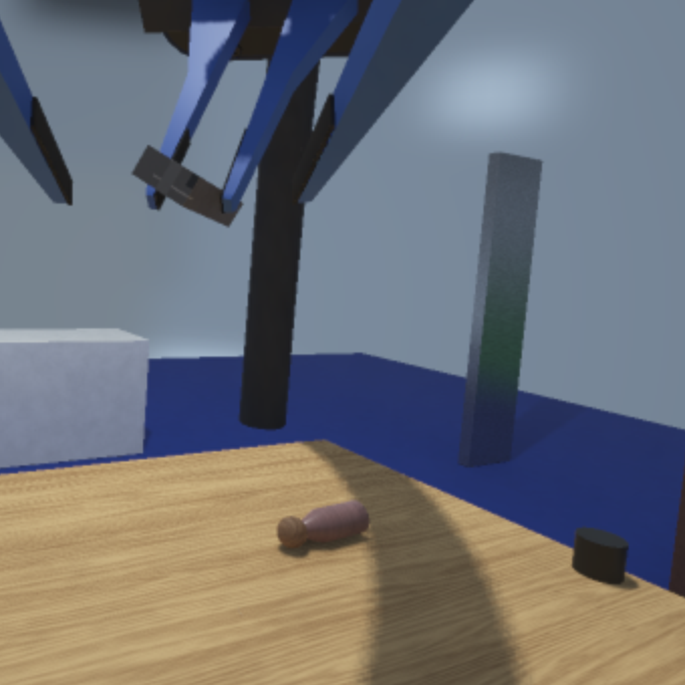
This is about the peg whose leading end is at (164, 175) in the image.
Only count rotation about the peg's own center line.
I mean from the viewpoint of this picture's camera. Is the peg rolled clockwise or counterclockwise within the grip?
Clockwise

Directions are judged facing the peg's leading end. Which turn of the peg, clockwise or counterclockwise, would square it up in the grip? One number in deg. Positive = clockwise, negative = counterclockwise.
-28.3
